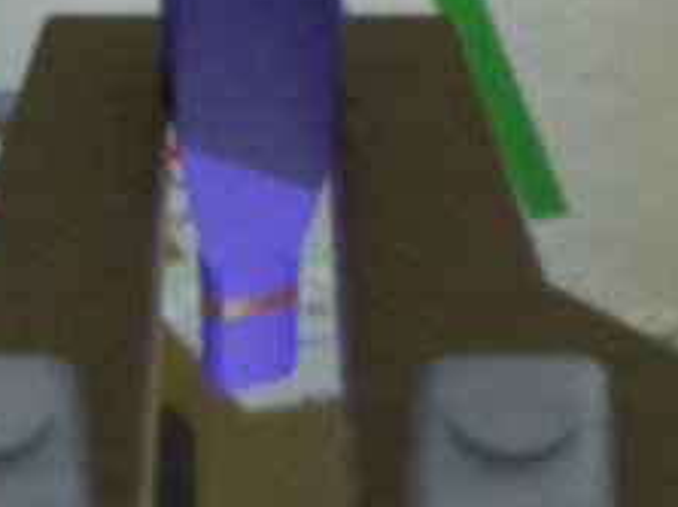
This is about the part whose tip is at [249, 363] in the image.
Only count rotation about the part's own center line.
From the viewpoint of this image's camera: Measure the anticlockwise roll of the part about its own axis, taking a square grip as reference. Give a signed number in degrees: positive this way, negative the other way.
12

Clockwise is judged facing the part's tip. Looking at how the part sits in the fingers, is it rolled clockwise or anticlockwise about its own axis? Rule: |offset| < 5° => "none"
Clockwise

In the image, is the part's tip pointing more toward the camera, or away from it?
Away
